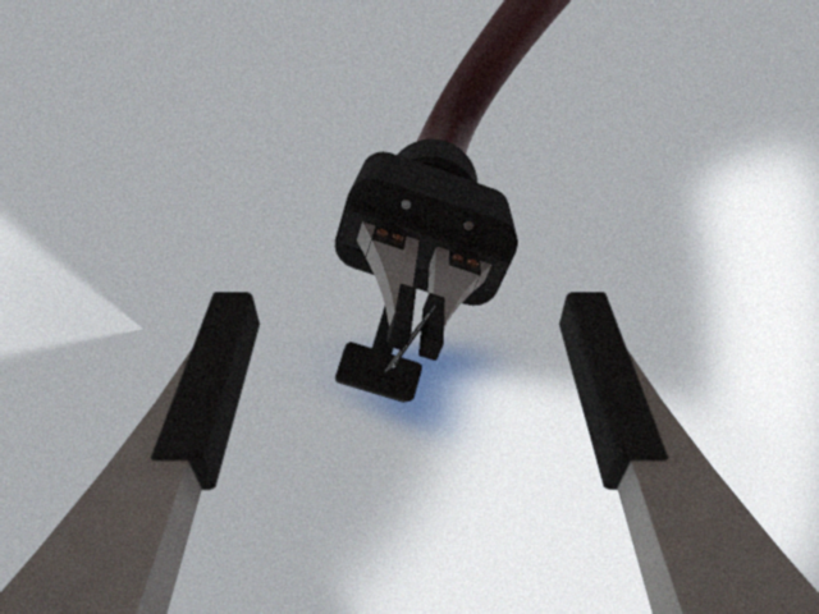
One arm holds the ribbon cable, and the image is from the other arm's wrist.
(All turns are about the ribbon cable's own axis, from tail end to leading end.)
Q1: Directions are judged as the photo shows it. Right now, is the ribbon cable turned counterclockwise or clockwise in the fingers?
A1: clockwise

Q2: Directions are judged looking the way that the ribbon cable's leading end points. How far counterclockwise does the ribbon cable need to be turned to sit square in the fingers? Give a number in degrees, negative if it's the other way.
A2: -19

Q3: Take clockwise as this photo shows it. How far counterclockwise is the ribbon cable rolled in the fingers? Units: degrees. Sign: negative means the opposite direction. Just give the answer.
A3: -19
